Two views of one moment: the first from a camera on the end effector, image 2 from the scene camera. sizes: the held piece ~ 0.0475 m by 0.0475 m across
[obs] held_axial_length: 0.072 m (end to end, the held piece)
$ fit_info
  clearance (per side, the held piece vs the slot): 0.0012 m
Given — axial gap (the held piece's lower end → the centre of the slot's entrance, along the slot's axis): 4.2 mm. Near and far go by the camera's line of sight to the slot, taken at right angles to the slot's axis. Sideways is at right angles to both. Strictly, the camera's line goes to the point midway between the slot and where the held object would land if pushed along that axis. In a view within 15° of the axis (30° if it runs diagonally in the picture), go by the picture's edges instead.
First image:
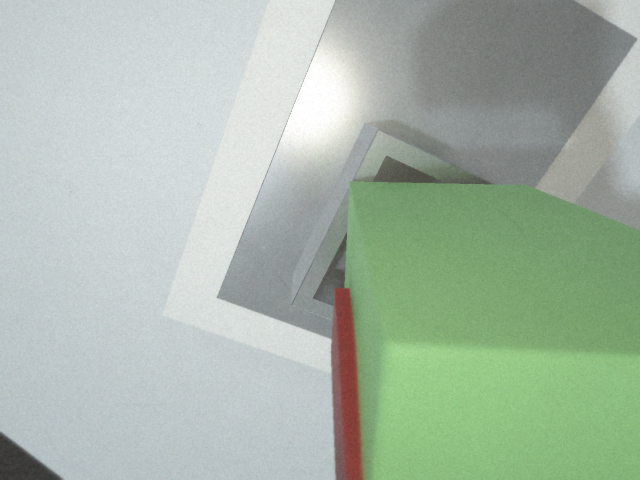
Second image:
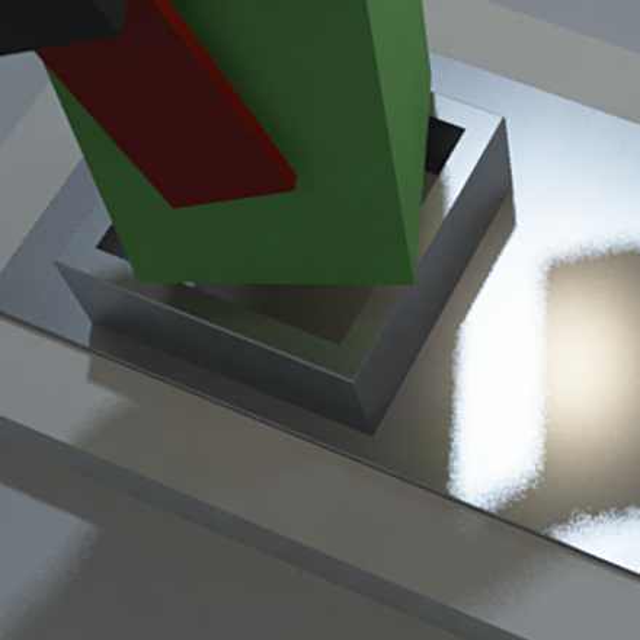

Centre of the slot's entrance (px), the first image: (418, 262)
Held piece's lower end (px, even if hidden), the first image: (425, 261)
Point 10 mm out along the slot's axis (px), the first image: (429, 277)
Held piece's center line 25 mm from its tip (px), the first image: (452, 306)
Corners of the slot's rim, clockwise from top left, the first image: (386, 155), (533, 223), (444, 347), (312, 298)
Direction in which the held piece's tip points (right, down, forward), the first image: [0.06, -0.34, 0.94]
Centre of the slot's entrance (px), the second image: (284, 187)
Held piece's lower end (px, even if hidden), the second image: (292, 177)
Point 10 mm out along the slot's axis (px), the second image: (273, 156)
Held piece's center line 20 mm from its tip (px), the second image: (273, 104)
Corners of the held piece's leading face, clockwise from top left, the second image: (183, 78), (428, 82), (411, 284), (143, 281)
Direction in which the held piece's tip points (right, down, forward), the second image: [-0.02, 0.52, 0.85]
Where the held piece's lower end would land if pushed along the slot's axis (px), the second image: (296, 189)
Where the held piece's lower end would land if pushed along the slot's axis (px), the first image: (421, 255)
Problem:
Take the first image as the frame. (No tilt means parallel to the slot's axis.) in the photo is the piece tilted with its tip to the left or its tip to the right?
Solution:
right
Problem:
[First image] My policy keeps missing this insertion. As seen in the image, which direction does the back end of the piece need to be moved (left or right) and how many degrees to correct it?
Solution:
Right, 3 degrees
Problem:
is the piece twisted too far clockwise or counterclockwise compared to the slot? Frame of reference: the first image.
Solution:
counterclockwise
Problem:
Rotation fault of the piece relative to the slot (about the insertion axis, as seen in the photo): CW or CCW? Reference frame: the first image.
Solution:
CCW
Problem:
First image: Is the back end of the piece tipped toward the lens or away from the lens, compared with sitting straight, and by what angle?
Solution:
Toward the lens, 4°
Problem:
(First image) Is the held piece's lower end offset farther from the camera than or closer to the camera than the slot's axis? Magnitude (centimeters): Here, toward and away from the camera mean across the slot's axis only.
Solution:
0.14 cm closer
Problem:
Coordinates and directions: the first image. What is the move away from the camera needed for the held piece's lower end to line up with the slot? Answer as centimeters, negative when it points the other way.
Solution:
0.14
